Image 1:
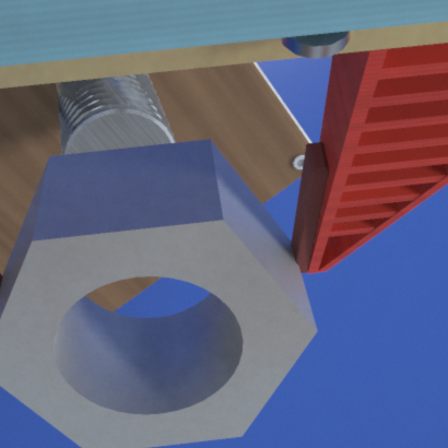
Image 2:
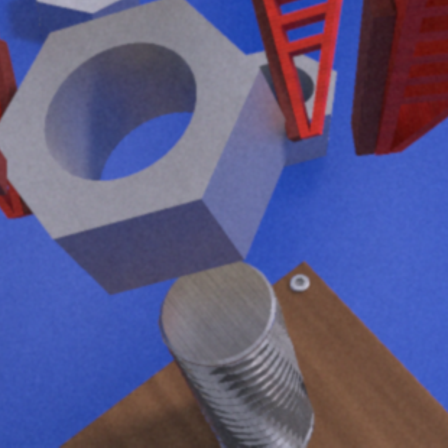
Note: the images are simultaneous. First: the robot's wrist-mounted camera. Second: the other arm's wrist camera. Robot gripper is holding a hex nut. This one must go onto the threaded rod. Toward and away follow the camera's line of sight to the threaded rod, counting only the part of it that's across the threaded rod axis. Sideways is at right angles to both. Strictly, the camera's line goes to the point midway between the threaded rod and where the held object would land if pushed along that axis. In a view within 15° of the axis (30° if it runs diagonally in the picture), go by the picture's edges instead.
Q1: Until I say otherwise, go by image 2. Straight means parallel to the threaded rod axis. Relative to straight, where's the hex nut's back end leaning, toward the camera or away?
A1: It's leaning toward the camera.
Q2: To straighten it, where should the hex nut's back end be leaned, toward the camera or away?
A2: It should be leaned away from the camera.
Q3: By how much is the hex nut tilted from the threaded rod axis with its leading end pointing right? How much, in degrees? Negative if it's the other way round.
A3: +8
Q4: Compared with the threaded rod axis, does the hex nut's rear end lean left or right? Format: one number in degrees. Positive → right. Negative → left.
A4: -8
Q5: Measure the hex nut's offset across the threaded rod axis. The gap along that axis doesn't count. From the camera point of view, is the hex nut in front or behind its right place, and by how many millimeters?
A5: Behind, 3 mm
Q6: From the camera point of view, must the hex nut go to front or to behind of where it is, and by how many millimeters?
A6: To front, 3 mm
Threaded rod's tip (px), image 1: (121, 163)
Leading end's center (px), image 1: (148, 257)
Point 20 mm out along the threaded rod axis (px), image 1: (132, 210)
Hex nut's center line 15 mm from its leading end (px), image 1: (149, 322)
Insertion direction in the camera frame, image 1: [-0.21, -0.51, 0.84]
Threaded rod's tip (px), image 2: (216, 308)
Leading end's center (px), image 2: (167, 174)
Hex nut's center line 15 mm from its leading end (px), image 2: (133, 127)
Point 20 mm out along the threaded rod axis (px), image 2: (194, 256)
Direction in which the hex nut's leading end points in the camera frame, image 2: [0.27, 0.54, 0.80]
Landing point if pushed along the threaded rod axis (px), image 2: (217, 293)
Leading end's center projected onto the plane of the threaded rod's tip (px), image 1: (121, 148)
